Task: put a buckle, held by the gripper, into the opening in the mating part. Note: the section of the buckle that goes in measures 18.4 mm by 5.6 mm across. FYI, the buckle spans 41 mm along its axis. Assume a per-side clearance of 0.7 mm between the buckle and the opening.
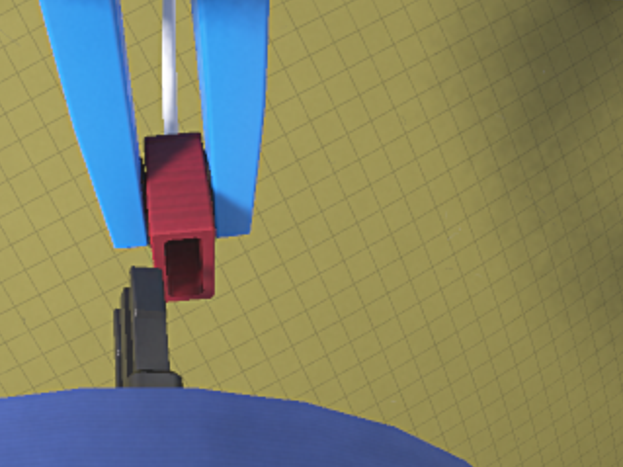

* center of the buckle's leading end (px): [136, 291]
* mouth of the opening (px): [184, 269]
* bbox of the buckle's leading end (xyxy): [113, 265, 162, 314]
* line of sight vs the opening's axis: 58 degrees
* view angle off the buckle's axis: 59 degrees
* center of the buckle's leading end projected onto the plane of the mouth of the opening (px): [135, 272]
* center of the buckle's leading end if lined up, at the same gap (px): [186, 288]
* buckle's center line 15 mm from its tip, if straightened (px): [140, 367]
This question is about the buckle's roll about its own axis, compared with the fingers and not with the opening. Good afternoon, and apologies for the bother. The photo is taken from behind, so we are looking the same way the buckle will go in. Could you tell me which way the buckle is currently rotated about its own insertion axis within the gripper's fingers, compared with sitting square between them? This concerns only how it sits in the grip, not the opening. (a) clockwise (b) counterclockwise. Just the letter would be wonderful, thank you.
a
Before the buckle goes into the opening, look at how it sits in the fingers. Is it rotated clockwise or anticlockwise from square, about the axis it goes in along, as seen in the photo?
It's rotated clockwise from square.
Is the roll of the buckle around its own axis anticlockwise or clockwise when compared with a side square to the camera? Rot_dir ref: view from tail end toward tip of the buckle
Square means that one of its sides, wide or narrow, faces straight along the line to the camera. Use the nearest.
clockwise
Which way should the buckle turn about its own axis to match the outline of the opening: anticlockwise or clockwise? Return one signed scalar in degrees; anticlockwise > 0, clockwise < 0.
+17
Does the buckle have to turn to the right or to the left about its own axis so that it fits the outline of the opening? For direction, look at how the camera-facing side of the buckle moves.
left
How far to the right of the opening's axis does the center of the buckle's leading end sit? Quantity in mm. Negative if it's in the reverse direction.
-9.0
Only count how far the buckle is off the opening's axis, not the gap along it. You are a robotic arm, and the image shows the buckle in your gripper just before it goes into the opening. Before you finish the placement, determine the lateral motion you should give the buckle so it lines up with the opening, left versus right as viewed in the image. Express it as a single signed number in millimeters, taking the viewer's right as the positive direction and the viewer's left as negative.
+9.0 mm
